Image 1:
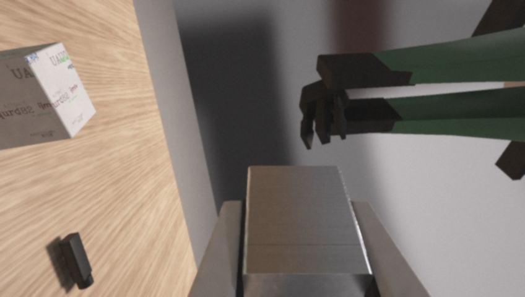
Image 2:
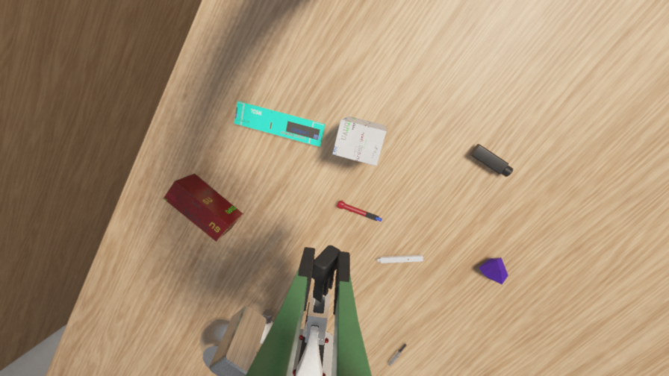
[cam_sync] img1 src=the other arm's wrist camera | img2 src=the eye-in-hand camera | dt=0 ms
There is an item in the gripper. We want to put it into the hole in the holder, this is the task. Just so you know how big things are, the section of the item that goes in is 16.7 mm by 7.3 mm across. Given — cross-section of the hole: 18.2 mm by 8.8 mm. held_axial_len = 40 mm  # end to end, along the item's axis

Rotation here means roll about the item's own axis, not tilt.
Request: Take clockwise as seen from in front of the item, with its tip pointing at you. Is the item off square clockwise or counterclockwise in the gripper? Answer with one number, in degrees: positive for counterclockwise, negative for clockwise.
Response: +29
